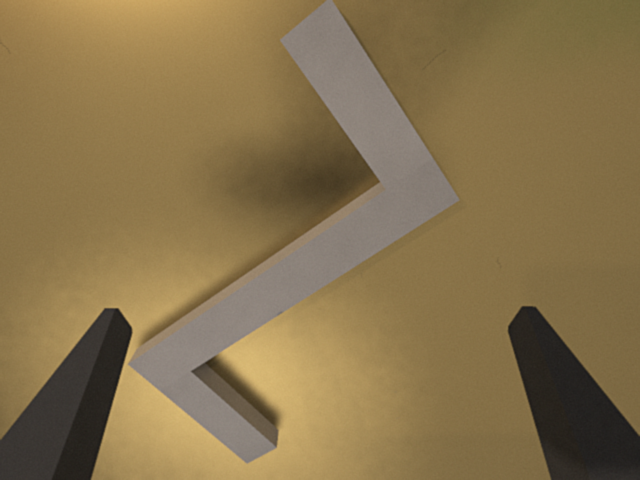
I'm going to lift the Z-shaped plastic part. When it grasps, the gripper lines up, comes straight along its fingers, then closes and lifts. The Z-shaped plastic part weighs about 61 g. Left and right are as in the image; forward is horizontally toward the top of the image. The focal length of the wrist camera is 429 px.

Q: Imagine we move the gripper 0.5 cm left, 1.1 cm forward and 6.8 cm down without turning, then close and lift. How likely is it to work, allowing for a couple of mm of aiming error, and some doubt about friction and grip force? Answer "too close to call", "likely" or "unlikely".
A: unlikely
